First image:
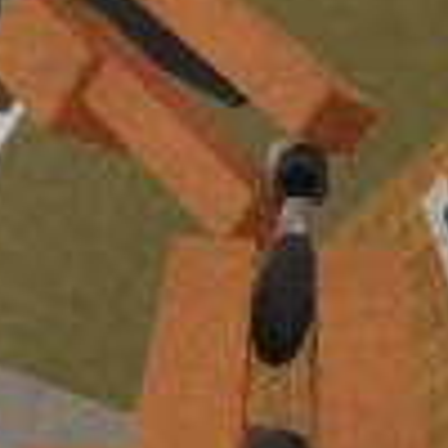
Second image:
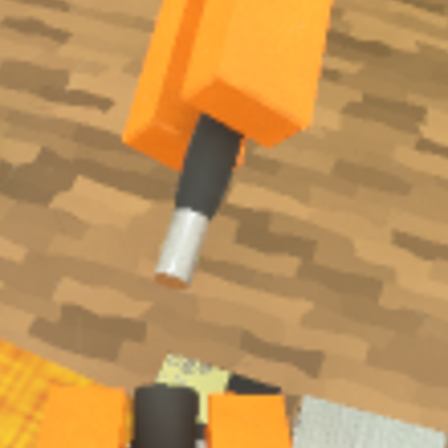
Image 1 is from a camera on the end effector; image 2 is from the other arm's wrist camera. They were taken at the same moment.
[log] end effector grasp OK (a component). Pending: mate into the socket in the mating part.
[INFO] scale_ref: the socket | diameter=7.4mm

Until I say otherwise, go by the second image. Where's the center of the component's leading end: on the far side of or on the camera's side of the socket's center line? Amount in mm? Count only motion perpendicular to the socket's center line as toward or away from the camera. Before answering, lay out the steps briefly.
The second image: tip at x=171, y=281, socket at x=166, y=390
The first image: tip at x=300, y=212, socket at x=300, y=185
Let g be the gap along the axis, d the offset away from the second image's camera, and s the offset to the right in the second image
s ≈ 0.0 mm
In the second image it looks 19.7 mm out along the axis: 0.98 g - 0.21 d = 19.7
In the first image it looks 0.0 mm across the axis (right is positive): 0.83 d - 0.55 s = 0.0
Solving: g = 20.1 mm, d = 0.0 mm
Answer: 0.0 mm
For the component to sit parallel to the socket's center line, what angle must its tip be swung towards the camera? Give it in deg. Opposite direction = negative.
-4
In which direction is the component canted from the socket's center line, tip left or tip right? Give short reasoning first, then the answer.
Tip at x=171, y=281
30 mm back along its center line: x=215, y=144
If it were straight, that would be at x=178, y=134
The difference has a component of 37.4 px right
At about 5.17 px/mm, that's 37.4 / 5.17 = 7.2 mm
Its tail end leans asin(7.2 / 30) = 14° that way, so its tip points left
Answer: left
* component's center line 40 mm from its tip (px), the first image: x=277, y=338
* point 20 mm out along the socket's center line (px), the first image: x=300, y=211
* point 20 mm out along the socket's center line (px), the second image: x=171, y=282
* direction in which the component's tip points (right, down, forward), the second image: [-0.26, 0.89, -0.38]
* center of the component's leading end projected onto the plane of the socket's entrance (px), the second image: x=166, y=390
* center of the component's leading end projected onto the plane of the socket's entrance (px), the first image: x=300, y=185
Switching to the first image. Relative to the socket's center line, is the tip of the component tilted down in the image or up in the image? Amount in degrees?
up, 13°
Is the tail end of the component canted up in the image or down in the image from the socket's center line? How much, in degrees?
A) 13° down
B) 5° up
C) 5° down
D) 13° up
A
